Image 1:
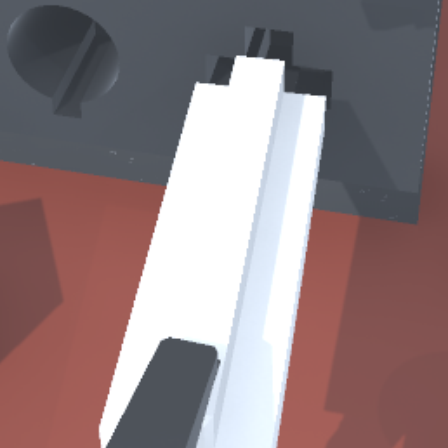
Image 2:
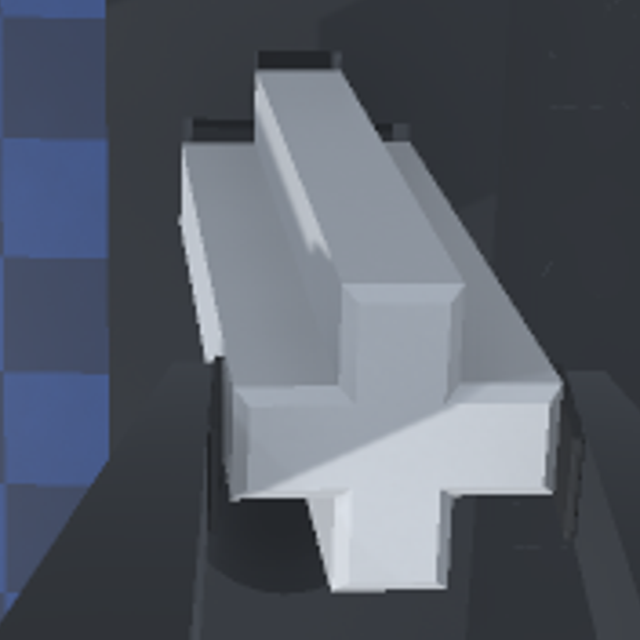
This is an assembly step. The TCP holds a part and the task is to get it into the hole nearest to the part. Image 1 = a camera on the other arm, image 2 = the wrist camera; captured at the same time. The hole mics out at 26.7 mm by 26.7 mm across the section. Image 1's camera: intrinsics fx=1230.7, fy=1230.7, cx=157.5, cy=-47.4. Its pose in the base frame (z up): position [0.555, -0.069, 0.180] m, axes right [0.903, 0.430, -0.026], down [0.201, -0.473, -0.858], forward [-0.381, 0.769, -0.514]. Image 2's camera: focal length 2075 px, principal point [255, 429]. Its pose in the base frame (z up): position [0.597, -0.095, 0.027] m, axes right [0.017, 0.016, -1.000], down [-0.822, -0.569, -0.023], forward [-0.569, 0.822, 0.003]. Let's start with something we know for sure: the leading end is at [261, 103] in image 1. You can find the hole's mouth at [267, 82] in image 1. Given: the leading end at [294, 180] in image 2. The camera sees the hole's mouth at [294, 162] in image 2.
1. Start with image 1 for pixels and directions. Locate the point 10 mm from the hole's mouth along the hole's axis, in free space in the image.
[259, 111]
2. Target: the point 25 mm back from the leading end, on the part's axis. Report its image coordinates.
[241, 193]
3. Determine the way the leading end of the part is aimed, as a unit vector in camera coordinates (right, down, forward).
[0.21, -0.59, 0.78]
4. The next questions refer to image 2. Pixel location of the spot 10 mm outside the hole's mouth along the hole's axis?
[295, 186]
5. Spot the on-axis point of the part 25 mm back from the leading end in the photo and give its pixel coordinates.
[318, 242]
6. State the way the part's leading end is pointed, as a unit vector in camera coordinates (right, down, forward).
[-0.08, -0.37, 0.93]
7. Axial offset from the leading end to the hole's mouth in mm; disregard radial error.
7 mm
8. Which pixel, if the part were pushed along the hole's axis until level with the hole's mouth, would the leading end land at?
[293, 162]
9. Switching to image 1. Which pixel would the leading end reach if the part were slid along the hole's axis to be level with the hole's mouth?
[267, 81]
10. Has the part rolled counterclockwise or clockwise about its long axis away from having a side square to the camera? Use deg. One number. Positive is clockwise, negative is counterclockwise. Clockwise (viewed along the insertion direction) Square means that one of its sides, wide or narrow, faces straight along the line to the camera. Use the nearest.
-9
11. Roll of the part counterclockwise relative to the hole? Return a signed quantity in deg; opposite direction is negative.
0
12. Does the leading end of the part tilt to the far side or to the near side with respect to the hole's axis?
Near side
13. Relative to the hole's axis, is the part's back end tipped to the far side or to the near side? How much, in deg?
5° to the far side
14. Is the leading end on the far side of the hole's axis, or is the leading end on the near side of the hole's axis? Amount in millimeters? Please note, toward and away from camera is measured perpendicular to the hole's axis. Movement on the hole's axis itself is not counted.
0 mm
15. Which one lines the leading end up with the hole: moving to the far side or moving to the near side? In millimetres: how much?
0 mm
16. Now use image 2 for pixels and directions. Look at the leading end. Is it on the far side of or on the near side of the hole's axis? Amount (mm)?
0 mm
